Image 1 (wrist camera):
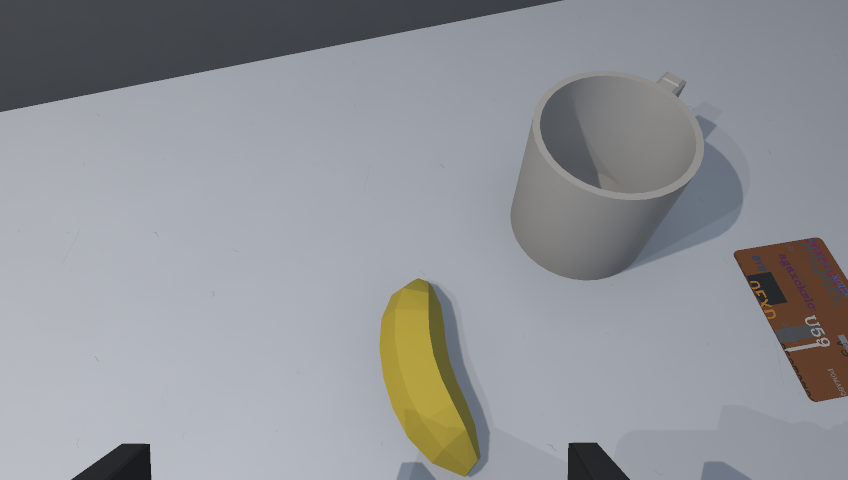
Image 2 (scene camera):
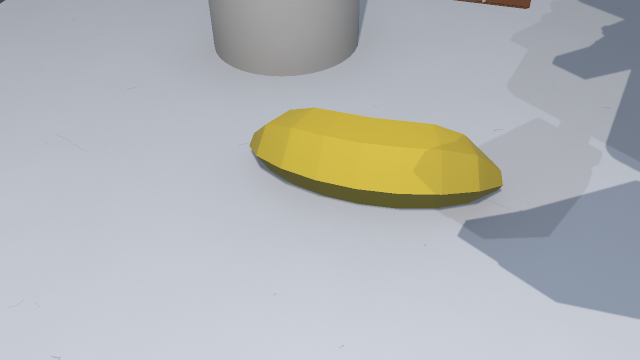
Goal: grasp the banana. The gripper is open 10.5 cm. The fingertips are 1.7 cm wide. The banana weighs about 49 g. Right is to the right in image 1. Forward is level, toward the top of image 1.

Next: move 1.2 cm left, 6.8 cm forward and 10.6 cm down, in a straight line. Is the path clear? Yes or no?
Yes

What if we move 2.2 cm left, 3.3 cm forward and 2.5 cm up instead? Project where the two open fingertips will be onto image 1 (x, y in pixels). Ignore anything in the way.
(54, 314) and (483, 313)
